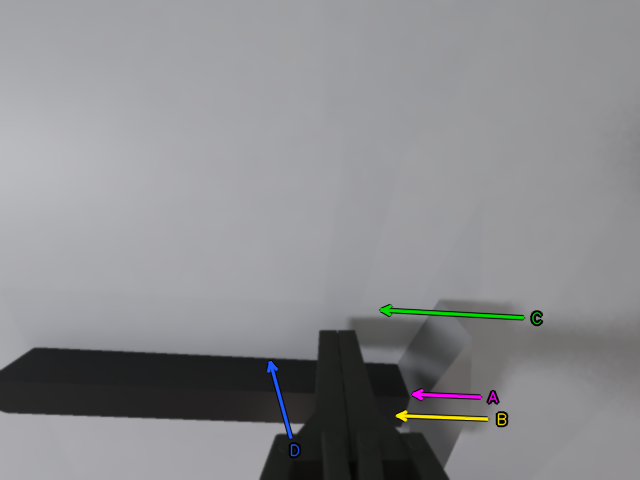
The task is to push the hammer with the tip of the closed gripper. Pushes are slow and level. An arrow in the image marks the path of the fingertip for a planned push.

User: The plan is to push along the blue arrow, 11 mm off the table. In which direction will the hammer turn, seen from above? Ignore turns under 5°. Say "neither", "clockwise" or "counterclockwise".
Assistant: clockwise
